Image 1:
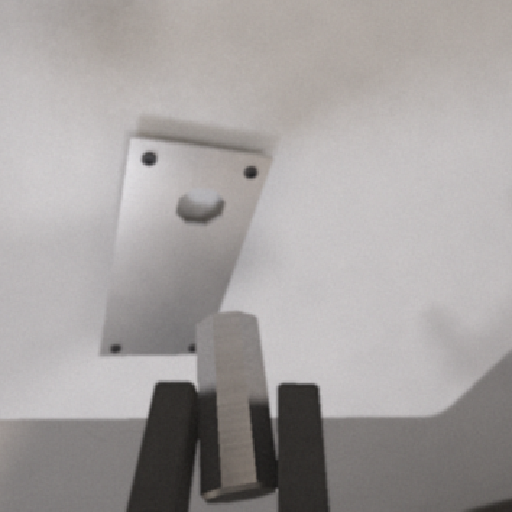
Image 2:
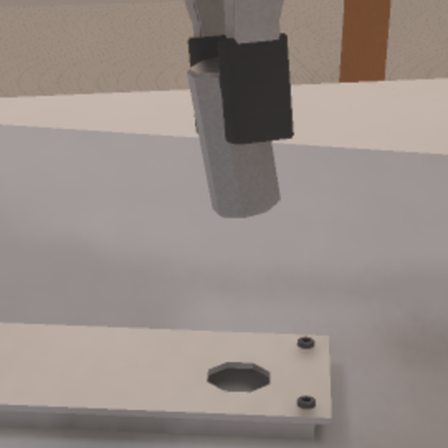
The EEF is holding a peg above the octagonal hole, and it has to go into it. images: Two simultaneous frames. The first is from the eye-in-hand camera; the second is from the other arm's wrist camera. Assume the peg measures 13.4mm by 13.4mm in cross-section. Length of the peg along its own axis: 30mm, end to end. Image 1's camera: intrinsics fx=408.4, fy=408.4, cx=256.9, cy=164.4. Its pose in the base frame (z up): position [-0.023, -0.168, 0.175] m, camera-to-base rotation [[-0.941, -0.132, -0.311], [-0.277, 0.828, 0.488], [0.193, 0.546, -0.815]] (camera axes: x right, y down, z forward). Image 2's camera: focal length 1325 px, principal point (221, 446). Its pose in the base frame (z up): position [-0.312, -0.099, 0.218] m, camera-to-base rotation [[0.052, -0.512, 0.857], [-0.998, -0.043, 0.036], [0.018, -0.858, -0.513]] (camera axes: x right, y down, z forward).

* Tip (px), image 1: (227, 324)
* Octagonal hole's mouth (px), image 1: (200, 207)
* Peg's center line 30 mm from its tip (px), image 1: (241, 495)
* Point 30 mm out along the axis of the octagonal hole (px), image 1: (210, 285)
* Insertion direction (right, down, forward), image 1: [-0.19, -0.55, 0.82]
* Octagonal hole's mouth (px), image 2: (238, 376)
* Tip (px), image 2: (247, 207)
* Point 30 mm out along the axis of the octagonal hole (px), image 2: (242, 253)
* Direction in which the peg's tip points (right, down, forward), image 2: [0.17, 0.85, 0.49]
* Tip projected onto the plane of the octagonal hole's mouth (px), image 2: (241, 382)
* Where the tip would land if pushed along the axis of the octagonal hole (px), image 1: (209, 206)
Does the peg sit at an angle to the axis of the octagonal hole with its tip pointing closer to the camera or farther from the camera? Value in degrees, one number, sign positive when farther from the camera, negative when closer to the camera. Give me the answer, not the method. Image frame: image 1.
-10
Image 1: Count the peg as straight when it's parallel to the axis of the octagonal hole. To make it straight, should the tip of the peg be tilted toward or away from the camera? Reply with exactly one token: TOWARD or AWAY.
AWAY
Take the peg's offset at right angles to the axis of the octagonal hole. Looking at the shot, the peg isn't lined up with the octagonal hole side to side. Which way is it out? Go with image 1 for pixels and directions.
Right
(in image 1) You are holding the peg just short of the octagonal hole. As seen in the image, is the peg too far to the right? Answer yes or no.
Yes
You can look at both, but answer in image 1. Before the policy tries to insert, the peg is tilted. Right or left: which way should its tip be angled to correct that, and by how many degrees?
Left, 4 degrees
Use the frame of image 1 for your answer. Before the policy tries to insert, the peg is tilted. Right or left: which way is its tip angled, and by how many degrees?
Right, 4 degrees
